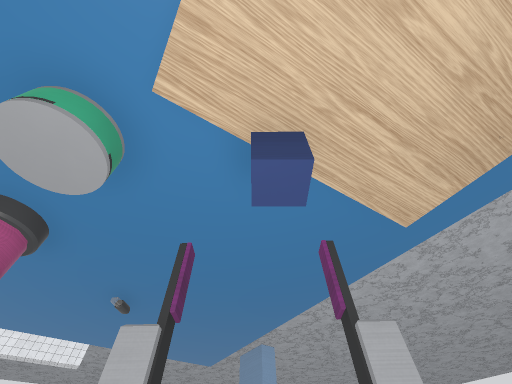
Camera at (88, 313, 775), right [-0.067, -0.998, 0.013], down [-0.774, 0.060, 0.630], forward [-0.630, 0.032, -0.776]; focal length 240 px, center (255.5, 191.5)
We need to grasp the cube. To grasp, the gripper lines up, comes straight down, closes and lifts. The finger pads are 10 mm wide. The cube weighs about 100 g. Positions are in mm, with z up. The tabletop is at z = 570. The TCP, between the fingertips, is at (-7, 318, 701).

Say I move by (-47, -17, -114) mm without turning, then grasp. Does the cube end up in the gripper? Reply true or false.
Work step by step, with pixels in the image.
Open fingertips: (243, 182) and (306, 181)
Their height above the table: 16 mm
Way in: clear.
The fingers overlap it by 32 mm from their tips.
Width at the pads: 48 mm
Once gripped, the pads press on it head-on.
Weight: about 100 g
Center of mass: (278, 168), 23 mm horizontally from the middle of where it's gripped
The pads can hold that.
Answer: true

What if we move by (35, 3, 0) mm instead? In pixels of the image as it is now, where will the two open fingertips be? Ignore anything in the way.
(167, 193) and (322, 190)

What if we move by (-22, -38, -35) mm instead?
(268, 223) and (362, 221)

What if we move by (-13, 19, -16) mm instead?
(171, 241) and (278, 239)
